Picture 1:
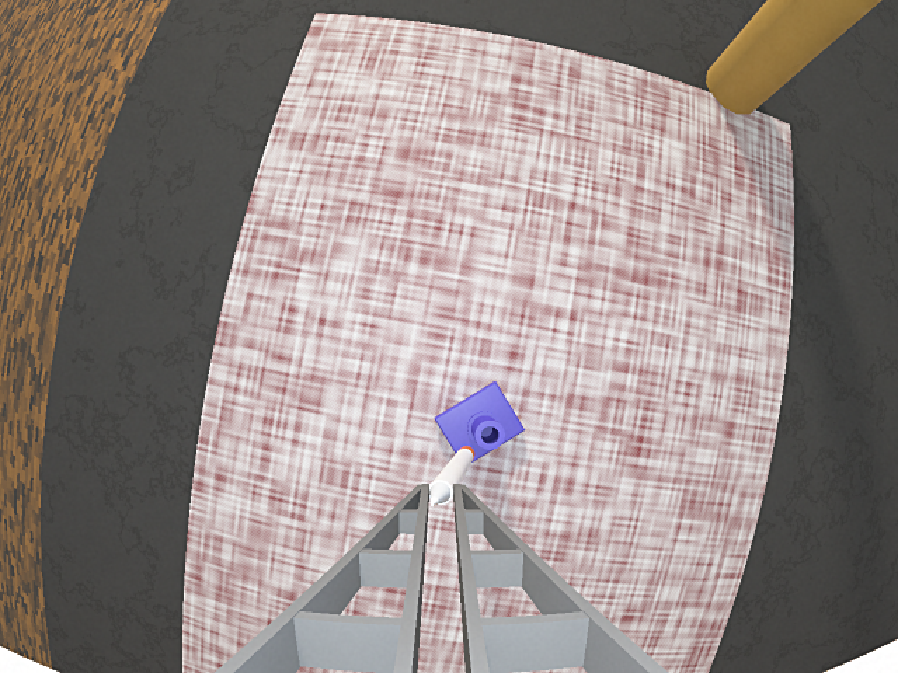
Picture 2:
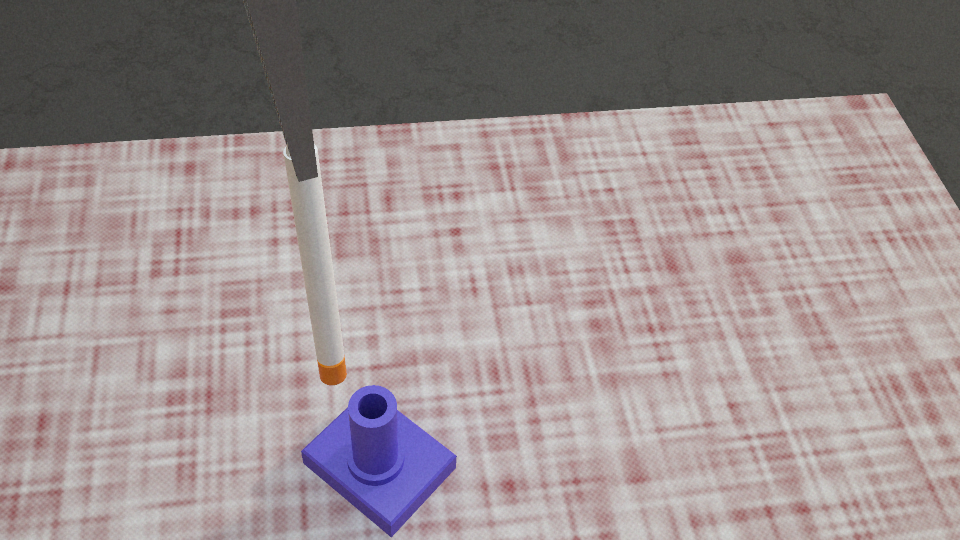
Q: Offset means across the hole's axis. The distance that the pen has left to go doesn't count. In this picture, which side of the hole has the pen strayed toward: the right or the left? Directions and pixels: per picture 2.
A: It has strayed toward the left.

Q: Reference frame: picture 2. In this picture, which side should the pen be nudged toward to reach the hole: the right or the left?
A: It should be nudged toward the right.

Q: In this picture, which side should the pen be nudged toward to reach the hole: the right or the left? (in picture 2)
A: It should be nudged toward the right.

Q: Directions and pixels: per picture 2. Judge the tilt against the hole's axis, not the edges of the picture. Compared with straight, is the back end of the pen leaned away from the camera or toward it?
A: Away from the camera

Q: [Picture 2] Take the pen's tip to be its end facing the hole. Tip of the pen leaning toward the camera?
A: Yes

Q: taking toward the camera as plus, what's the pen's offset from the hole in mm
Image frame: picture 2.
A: -9 mm
